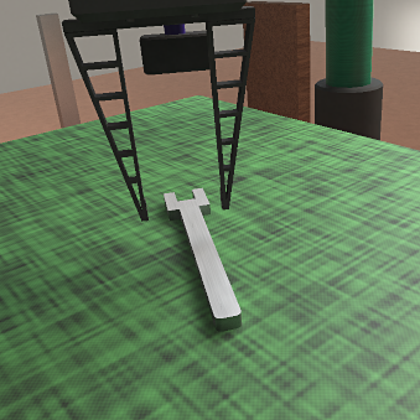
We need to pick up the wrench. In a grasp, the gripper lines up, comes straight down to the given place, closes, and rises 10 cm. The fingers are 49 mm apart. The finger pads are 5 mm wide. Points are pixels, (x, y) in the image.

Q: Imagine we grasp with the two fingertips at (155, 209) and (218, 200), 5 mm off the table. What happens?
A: It's held firmly, and lifts cleanly.
